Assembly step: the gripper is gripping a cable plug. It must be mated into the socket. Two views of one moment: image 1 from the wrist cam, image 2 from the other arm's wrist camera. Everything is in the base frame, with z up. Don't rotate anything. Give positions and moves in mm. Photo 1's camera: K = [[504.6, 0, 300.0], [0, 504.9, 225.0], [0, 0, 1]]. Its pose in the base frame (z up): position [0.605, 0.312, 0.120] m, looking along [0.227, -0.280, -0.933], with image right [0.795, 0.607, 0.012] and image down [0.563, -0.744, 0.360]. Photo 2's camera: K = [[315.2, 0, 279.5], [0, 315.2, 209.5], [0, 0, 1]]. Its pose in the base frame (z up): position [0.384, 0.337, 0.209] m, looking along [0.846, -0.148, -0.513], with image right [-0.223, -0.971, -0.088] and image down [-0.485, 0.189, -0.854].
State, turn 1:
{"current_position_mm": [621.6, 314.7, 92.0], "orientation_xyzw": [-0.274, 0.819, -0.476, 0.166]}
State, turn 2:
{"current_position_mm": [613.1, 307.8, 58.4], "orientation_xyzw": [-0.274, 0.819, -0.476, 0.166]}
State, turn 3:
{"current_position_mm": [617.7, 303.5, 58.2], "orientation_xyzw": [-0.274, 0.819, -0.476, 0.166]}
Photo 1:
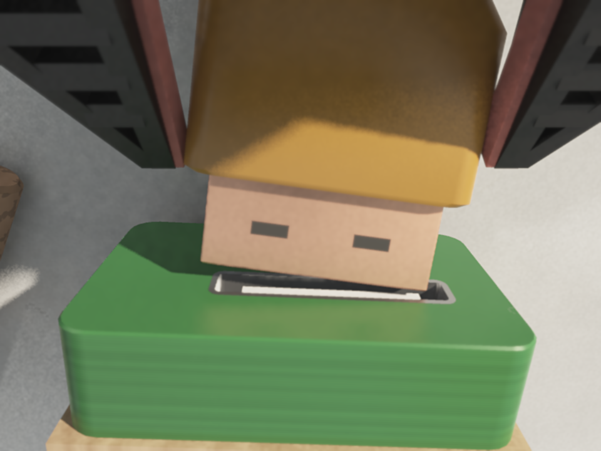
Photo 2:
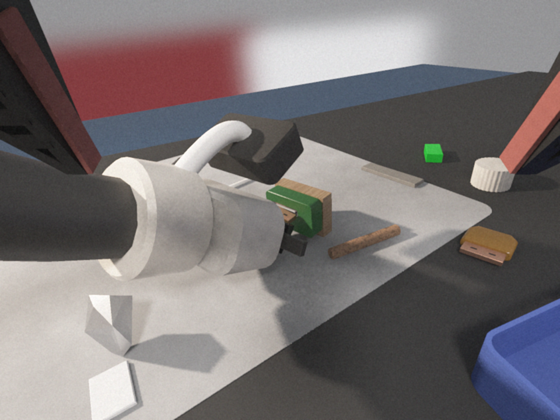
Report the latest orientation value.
[-0.274, 0.819, -0.476, 0.166]
